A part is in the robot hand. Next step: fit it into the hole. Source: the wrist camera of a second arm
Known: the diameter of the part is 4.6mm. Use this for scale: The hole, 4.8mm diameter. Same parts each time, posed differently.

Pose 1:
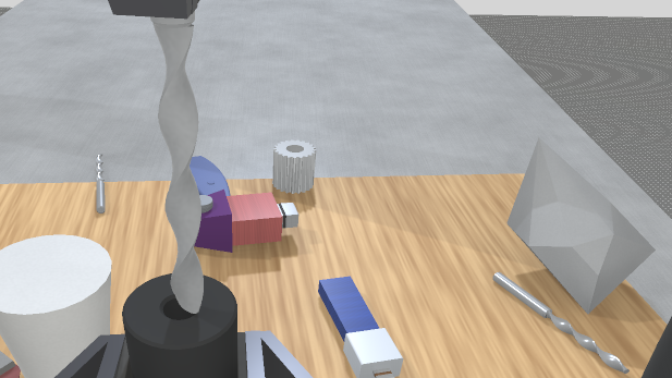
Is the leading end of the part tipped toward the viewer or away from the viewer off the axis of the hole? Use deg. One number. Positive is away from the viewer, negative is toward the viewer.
-4
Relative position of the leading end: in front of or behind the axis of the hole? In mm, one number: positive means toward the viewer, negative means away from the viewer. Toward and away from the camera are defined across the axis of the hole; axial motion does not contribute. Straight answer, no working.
0.4
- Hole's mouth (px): [179, 306]

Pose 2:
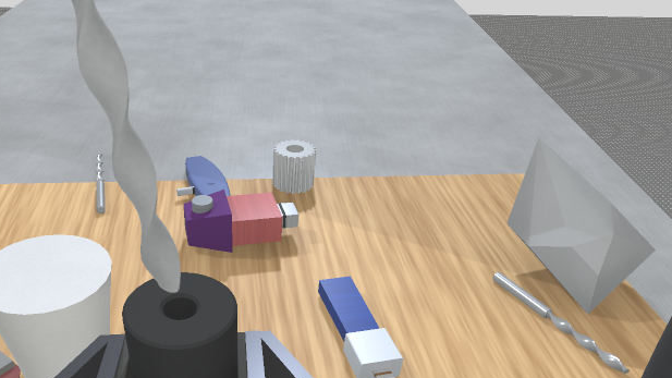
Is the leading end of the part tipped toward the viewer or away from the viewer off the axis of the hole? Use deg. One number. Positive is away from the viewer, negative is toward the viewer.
-6
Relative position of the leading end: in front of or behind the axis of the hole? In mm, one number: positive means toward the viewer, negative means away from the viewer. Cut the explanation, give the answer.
4.0
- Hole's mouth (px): [179, 306]

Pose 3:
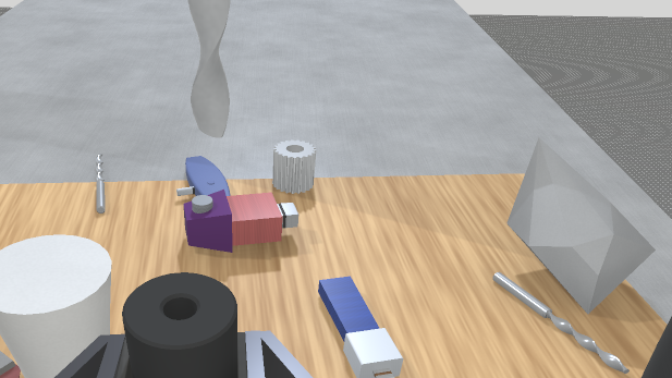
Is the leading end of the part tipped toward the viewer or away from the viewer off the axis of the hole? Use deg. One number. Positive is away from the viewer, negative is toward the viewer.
-1
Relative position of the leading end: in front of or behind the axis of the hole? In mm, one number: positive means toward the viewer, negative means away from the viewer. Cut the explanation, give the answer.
-4.0
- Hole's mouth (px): [179, 306]

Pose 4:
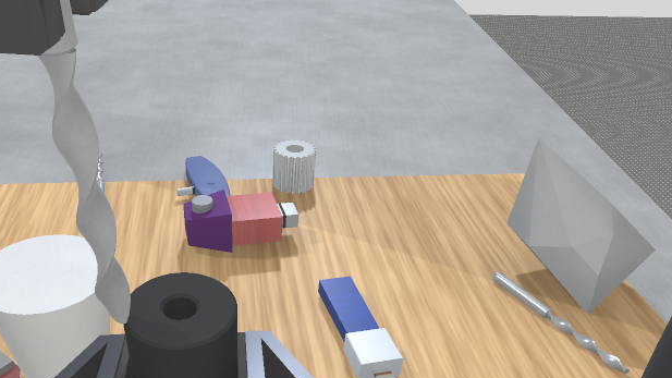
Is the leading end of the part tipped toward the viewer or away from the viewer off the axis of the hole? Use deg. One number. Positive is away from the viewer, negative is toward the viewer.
5
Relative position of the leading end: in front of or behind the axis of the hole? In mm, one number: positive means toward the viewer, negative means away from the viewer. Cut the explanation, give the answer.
0.1
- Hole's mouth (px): [179, 306]
